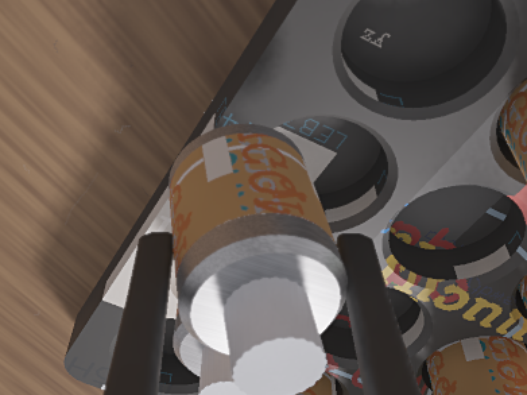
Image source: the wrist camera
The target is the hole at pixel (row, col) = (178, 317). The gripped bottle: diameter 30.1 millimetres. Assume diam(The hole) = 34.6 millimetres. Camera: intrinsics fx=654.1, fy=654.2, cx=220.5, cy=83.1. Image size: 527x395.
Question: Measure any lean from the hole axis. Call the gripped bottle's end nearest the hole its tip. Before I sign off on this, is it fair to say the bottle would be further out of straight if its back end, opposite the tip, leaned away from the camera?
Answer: No
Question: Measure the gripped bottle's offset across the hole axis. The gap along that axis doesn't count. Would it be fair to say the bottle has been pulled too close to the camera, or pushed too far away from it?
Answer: pulled
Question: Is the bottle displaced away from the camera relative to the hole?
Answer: No
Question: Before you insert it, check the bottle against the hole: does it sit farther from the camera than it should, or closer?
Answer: Closer
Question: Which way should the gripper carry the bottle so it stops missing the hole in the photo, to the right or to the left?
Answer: It should carry it to the right.
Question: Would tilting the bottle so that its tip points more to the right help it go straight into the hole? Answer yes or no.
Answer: yes
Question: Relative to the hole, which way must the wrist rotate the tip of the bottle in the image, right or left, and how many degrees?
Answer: Right, 10.1 degrees
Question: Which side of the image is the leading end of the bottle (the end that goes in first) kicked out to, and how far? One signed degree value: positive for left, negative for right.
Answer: 10.1°
